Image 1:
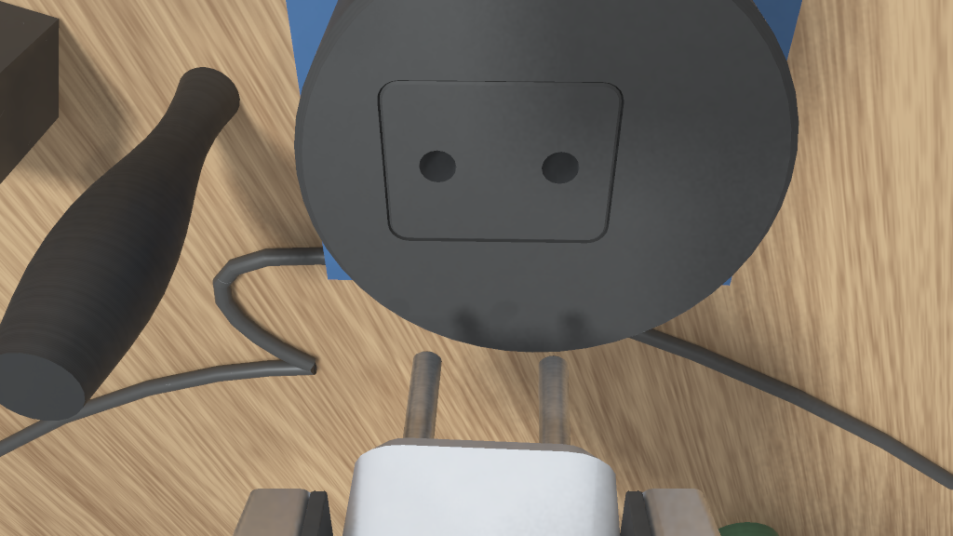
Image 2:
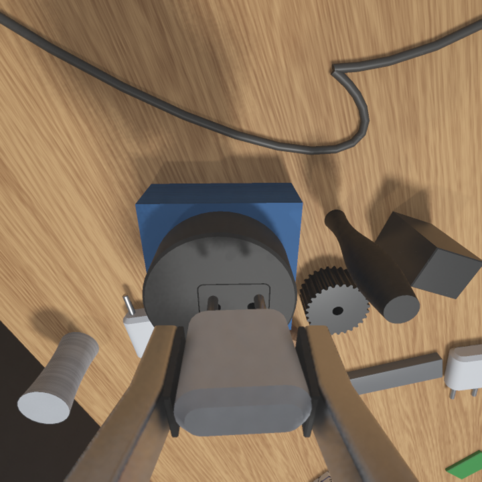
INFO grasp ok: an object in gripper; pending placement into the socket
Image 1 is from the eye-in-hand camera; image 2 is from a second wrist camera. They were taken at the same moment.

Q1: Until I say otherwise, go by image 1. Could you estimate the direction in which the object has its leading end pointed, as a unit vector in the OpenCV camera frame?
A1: [0.05, -0.72, 0.70]

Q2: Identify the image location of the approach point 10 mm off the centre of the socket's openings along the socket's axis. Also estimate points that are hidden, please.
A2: x=498, y=204

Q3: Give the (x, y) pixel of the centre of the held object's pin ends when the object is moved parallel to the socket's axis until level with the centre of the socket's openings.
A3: x=491, y=273

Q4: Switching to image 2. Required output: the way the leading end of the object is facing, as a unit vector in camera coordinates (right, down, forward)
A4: [-0.05, -0.35, 0.94]

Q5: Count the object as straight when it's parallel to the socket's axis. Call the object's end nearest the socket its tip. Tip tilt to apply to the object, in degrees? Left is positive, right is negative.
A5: -2°

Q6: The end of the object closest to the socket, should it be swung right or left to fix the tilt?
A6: It should be swung right.

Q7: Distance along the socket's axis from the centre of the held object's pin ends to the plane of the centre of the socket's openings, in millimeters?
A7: 20.7 mm

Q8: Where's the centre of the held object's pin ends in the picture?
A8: x=236, y=298

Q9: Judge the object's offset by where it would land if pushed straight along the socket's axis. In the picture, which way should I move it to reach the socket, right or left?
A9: left

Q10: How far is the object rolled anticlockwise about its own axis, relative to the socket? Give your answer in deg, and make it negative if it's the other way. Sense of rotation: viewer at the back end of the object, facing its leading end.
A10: 0

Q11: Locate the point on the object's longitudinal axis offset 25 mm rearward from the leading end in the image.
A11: x=238, y=337

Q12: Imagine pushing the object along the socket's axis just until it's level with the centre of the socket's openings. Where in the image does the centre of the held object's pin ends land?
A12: x=235, y=271

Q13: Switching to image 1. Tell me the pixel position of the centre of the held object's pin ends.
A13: x=490, y=360

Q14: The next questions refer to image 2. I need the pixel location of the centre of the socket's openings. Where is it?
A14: x=234, y=307

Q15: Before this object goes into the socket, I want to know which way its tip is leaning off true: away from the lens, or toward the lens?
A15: Away from the lens

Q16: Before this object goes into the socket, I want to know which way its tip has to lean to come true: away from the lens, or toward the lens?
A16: Toward the lens

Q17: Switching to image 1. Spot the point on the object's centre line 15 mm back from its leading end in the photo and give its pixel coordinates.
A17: x=486, y=446

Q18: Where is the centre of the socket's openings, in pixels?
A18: x=498, y=167

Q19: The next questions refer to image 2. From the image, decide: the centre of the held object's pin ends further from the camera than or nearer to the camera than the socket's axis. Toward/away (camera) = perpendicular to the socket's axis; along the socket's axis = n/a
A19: nearer

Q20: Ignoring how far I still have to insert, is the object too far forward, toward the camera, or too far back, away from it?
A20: It's too far forward.

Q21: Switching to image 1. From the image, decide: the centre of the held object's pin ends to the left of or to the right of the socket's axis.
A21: left

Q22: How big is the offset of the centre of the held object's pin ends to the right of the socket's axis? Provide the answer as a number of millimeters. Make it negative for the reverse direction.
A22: -1.0

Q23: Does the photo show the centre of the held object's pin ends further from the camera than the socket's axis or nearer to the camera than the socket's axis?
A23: further

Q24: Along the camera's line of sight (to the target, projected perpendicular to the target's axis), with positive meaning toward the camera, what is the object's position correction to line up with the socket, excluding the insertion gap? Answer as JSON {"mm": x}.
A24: {"mm": 21.3}
